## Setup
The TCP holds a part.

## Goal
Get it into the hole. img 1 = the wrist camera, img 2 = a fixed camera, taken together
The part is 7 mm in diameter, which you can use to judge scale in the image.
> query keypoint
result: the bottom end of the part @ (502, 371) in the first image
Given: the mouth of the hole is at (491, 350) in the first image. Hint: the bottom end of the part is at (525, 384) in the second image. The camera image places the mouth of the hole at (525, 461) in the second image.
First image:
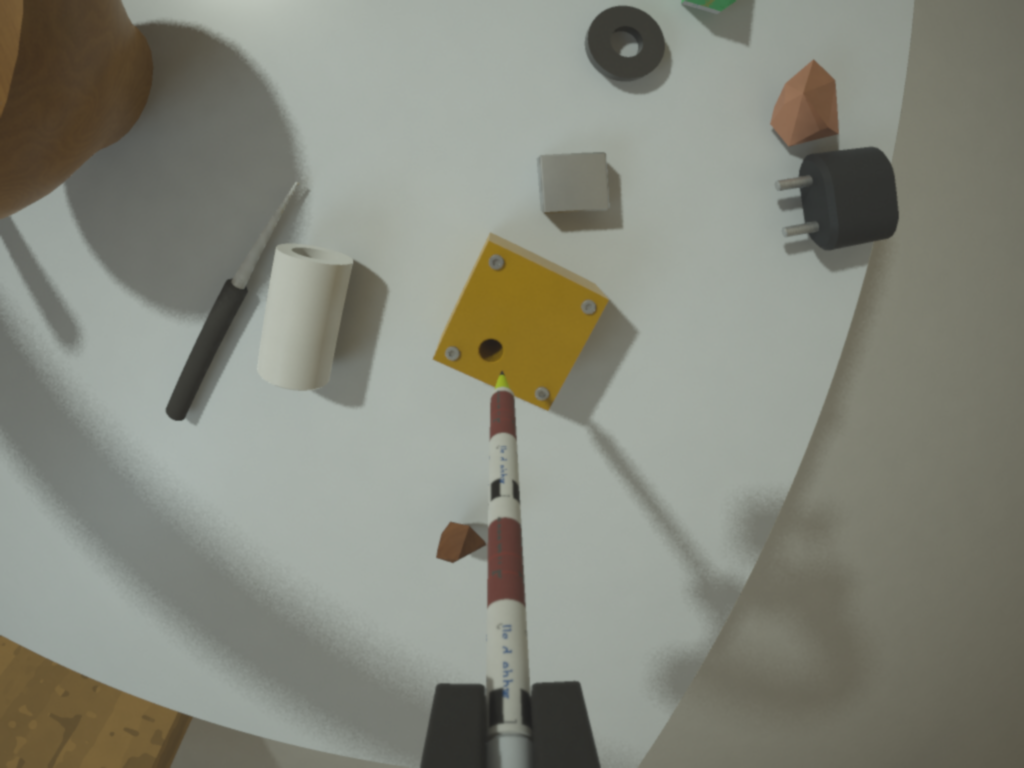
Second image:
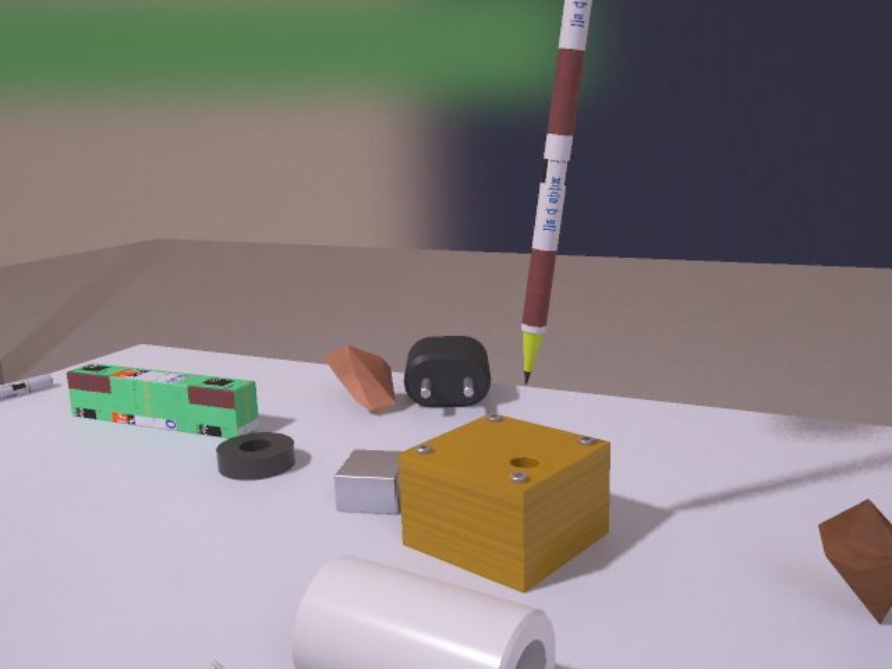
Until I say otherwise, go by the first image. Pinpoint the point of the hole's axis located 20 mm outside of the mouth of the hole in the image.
(490, 369)
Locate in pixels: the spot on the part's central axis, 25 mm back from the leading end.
(502, 413)
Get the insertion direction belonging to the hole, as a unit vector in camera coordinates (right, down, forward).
[-0.02, -0.35, 0.94]
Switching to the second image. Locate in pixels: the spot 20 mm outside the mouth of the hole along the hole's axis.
(524, 397)
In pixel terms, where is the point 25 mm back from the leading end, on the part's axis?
(537, 301)
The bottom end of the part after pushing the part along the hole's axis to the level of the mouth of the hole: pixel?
(526, 456)
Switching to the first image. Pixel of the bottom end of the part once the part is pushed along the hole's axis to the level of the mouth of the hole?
(501, 350)
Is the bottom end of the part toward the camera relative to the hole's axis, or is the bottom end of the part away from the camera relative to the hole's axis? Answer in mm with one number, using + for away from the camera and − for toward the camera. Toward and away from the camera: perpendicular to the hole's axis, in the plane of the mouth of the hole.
-0.4
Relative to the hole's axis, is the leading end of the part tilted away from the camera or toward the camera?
Toward
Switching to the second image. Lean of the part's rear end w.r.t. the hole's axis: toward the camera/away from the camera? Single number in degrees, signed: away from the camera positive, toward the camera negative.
-1.2
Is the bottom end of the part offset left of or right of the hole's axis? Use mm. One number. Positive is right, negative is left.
0.4
